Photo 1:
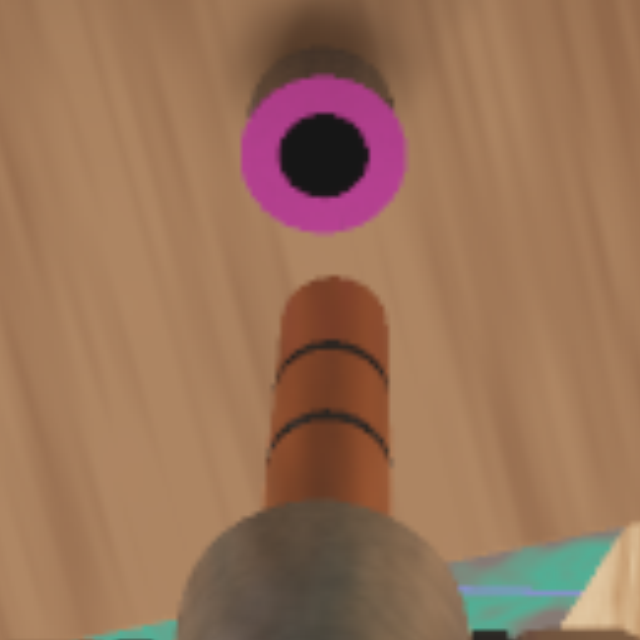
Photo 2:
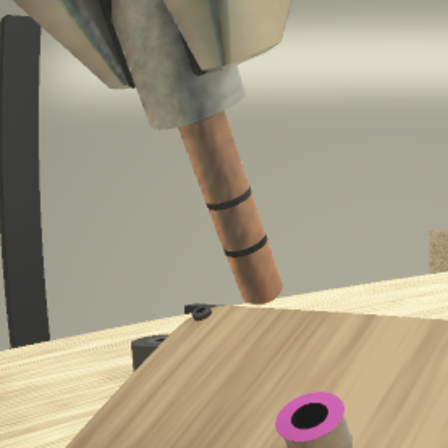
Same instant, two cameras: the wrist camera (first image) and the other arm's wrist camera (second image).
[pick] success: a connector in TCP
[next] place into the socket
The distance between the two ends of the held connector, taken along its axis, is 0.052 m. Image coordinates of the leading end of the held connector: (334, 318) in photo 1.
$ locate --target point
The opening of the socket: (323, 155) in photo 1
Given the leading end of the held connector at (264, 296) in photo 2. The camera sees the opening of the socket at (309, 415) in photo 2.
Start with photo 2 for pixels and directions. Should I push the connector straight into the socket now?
No. Swing the connector's back end 3 degrees further from the camera, pivoting on its tip. Then guide it straight in.
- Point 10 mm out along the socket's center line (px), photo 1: (326, 214)
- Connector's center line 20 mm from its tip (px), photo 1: (327, 505)
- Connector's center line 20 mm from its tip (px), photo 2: (221, 176)
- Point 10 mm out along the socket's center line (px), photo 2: (291, 370)
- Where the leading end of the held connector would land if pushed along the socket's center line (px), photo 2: (309, 414)
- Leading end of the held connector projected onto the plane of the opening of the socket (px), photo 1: (326, 160)
